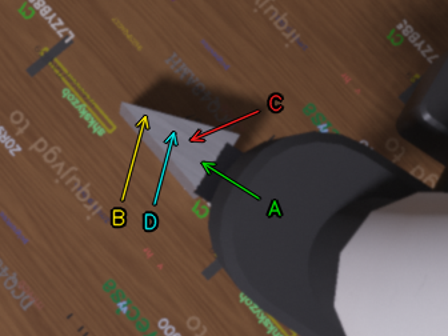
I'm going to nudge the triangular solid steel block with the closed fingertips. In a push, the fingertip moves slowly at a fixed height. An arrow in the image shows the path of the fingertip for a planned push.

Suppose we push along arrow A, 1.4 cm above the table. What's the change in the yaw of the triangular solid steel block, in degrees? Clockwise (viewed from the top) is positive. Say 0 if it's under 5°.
0
